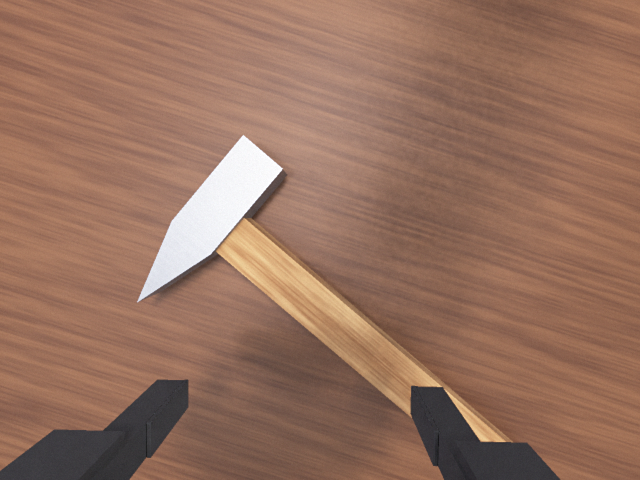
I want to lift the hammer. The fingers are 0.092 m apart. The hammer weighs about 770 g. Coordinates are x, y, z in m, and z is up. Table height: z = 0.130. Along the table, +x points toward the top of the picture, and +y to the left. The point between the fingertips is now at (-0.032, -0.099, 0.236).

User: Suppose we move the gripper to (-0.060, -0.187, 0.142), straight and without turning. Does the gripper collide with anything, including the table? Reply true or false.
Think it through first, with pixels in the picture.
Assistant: Path of the gripper's tip: (299, 396) to (443, 374)
Height above the table: 0.106 m to 0.012 m
After 0.116 m, a finger hits the hammer at (358, 372).
Answer: true
